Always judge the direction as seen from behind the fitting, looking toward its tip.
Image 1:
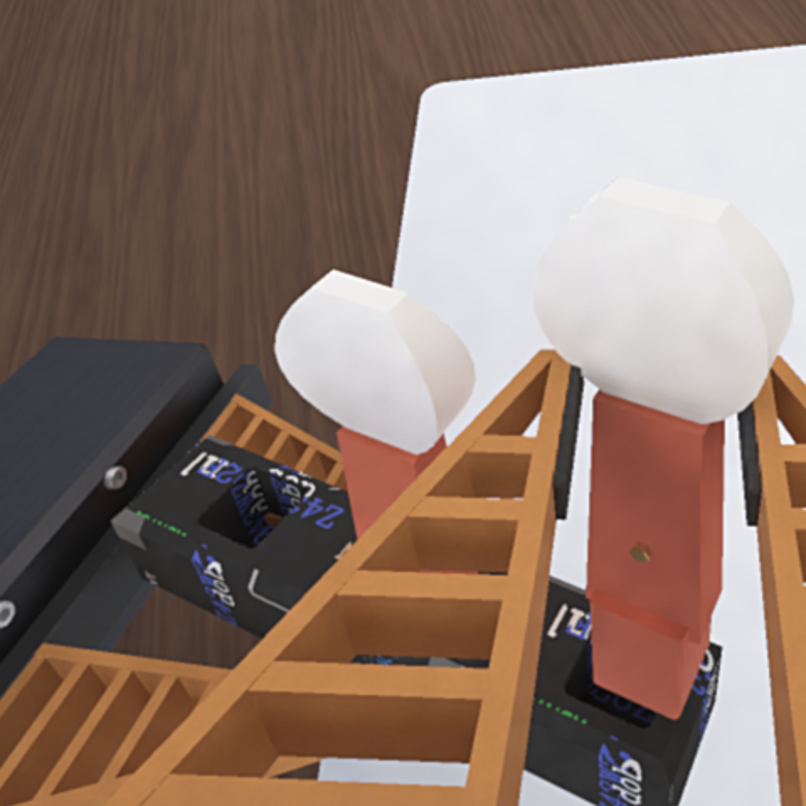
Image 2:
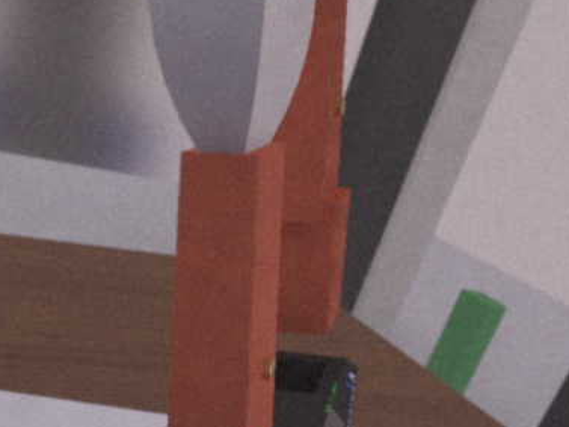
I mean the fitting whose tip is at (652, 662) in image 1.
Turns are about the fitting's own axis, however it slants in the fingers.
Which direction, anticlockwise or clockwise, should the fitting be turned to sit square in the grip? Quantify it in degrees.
22° anticlockwise
